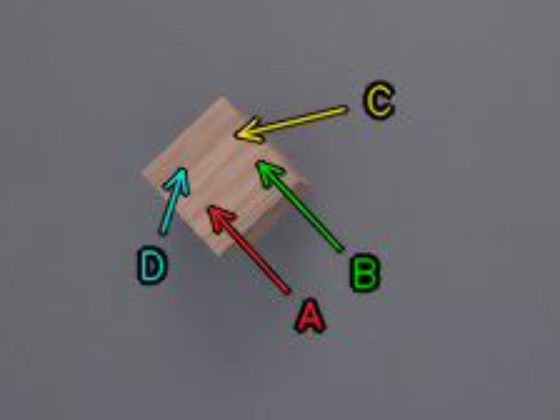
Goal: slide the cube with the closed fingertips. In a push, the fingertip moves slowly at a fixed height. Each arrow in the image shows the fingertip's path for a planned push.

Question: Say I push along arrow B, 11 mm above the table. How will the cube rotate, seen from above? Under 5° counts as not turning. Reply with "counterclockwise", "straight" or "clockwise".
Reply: counterclockwise
